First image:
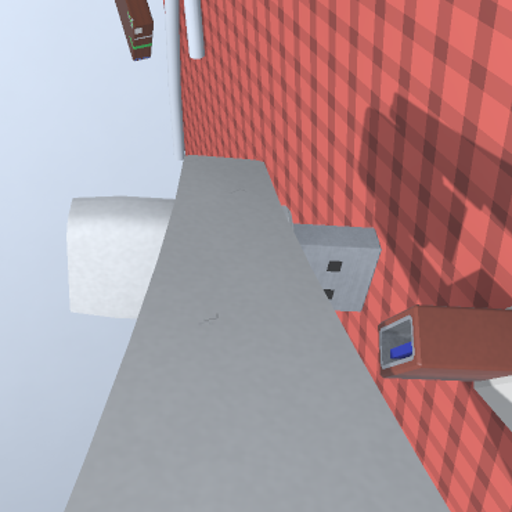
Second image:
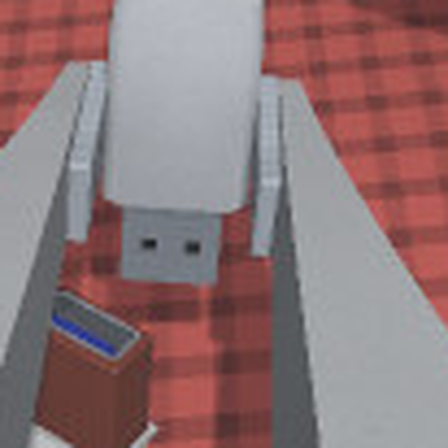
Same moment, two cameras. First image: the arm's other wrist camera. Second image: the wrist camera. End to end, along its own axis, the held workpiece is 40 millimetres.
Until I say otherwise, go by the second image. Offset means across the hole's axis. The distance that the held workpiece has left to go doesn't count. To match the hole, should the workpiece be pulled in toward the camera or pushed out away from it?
Pulled in
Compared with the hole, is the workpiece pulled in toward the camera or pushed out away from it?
Pushed out
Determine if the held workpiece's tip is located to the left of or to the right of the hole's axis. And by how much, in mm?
right, 10 mm
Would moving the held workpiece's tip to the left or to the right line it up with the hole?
left
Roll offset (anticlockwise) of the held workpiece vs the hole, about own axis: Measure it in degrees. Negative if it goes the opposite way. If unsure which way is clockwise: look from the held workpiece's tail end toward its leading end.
32
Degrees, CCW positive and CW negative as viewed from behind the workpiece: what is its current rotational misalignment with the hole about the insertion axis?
32°
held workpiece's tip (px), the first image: (368, 270)
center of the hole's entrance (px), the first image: (395, 343)
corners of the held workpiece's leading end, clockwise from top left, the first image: (375, 227), (382, 249), (361, 312), (355, 289)
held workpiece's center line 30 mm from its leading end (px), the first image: (148, 260)
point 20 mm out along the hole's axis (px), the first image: (256, 337)
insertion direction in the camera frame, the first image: [0.99, 0.07, 0.13]
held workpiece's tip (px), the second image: (168, 271)
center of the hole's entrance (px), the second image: (85, 324)
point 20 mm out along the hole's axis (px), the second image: (93, 189)
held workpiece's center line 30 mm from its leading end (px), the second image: (184, 63)
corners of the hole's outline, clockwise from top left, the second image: (34, 313), (59, 292), (137, 335), (113, 357)
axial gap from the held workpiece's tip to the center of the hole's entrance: 6 mm
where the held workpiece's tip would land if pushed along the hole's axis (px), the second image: (165, 306)
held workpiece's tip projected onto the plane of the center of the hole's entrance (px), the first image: (407, 272)
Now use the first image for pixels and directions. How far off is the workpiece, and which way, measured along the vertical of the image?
10 mm toward the top
